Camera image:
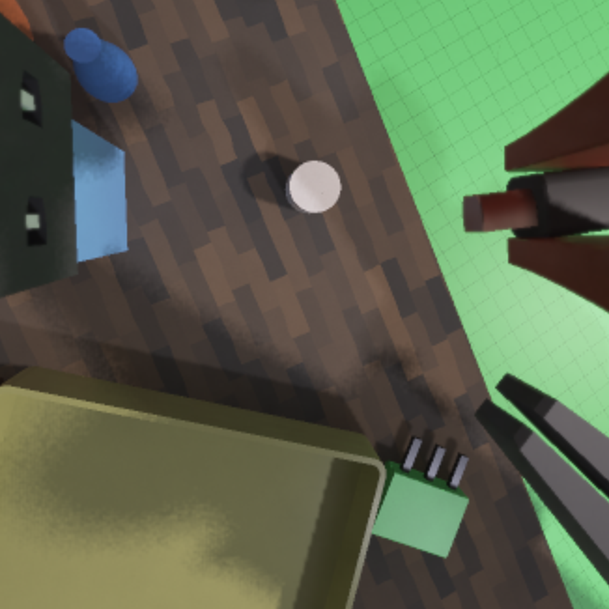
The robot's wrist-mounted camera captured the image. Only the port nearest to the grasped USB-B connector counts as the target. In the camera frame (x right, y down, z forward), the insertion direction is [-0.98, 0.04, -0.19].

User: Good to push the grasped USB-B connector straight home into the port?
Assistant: No. Swing the grasped USB-B connector's rear end 4 degrees down in the image and 4 degrees closer to the camera, pivoting on its tip. Shift the grasped USB-B connector 1 mm up in the image and 3 mm closer to the camera. Then slide it straight in.
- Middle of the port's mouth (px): (36, 221)
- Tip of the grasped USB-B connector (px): (471, 213)
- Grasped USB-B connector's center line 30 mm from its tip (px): (600, 198)
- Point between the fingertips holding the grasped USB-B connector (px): (540, 203)
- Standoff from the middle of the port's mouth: 77 mm
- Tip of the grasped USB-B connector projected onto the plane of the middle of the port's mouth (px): (43, 228)
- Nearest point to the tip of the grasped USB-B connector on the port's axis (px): (477, 207)
